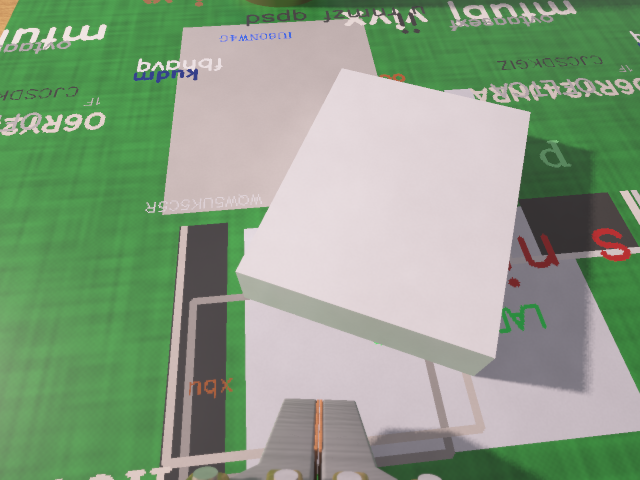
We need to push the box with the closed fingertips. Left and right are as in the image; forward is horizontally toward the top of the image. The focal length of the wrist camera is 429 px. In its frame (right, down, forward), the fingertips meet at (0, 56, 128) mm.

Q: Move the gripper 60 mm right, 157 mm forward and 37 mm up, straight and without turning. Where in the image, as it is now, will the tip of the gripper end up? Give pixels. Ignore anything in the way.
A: (461, 10)

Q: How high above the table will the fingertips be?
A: 52 mm

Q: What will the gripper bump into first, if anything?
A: The box

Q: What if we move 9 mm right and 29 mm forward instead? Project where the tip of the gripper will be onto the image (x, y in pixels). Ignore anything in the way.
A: (345, 335)

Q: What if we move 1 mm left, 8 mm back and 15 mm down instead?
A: (315, 463)

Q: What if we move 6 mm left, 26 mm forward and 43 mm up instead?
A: (295, 285)

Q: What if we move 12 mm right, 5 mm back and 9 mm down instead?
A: (357, 449)
